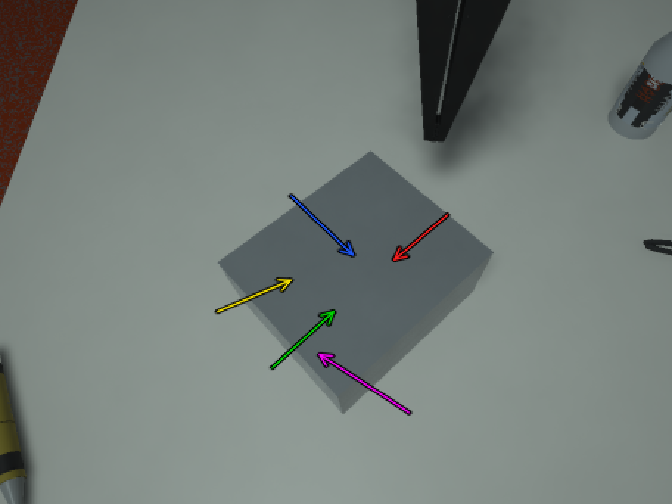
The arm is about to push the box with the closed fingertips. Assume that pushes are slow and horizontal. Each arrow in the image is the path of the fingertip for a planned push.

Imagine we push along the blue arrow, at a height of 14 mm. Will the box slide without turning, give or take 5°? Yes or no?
No
